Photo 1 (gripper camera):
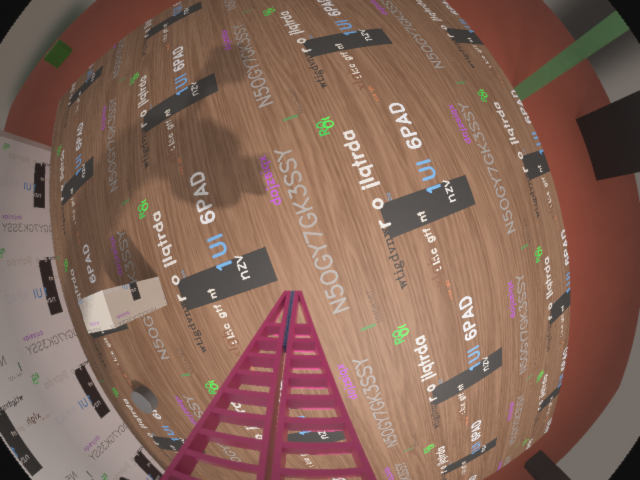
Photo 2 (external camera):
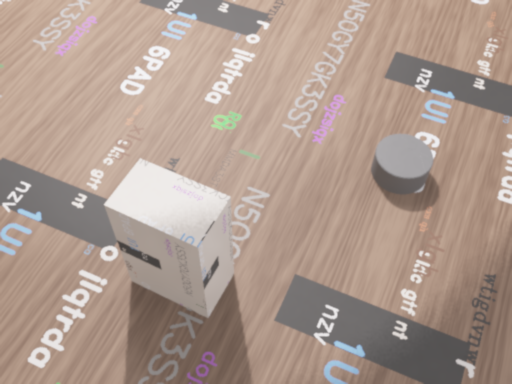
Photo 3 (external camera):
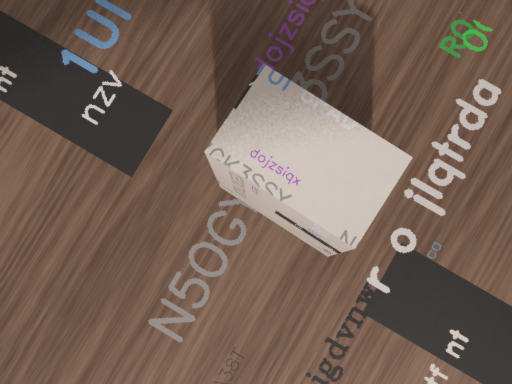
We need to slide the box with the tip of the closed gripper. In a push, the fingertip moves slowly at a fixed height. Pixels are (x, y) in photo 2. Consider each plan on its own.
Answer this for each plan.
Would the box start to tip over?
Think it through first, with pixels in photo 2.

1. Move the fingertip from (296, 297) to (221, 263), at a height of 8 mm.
Center of mass: (176, 242)
The push is 8 mm up, and the edge of the base is 34 mm past the center of mass.
Tipping takes table friction over about 4.2, and most tables have less.
Answer: No.

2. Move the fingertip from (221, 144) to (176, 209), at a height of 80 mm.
Center of mass: (176, 242)
The push is 80 mm up, and the edge of the base is 19 mm past the center of mass.
Tipping takes table friction over about 0.2, and most tables have more.
Answer: Yes.
